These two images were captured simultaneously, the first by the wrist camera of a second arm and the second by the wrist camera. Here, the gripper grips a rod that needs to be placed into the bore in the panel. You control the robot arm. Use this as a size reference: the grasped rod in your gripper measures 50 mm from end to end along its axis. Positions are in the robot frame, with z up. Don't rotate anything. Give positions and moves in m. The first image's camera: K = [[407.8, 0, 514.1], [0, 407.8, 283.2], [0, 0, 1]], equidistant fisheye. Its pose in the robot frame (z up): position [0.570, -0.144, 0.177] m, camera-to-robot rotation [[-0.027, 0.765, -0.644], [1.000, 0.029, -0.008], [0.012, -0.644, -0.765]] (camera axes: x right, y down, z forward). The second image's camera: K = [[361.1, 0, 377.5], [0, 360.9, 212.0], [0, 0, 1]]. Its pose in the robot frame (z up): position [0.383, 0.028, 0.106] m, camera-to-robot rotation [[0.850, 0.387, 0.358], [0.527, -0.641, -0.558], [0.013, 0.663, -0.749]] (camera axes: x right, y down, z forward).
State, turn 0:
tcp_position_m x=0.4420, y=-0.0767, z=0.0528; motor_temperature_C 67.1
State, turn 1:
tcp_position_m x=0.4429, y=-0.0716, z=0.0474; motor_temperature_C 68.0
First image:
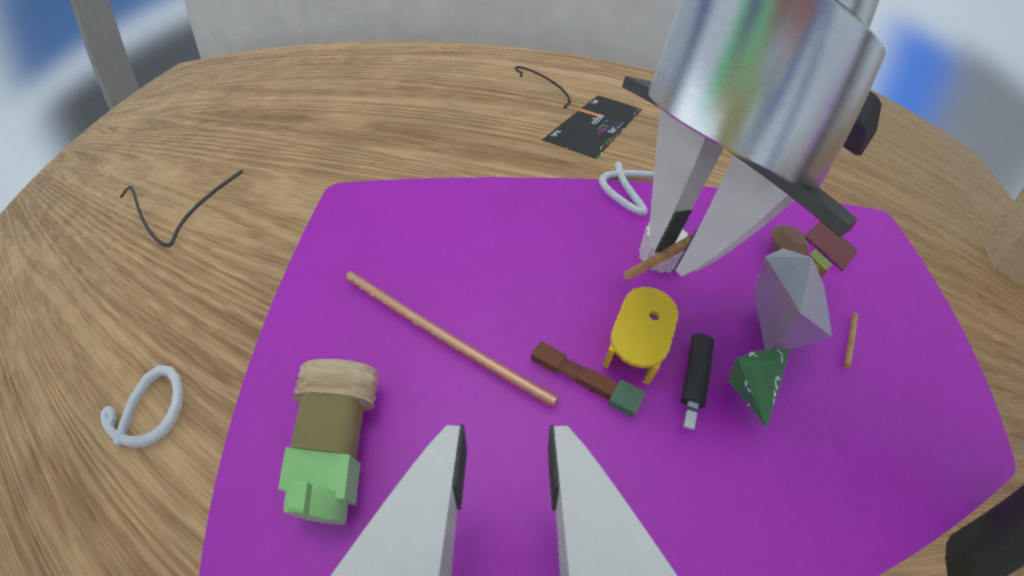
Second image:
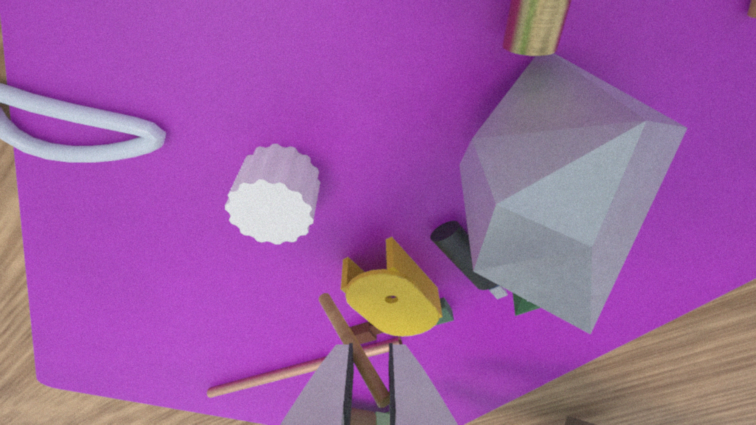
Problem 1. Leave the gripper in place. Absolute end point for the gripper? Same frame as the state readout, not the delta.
x=0.4429, y=-0.0716, z=0.0474
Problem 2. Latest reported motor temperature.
68.0 C
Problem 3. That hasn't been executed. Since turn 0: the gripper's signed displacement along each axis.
x=0.0009, y=0.0051, z=-0.0054
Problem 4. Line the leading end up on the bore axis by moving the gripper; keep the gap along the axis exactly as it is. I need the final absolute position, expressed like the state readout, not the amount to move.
x=0.4681, y=-0.0605, z=0.0474
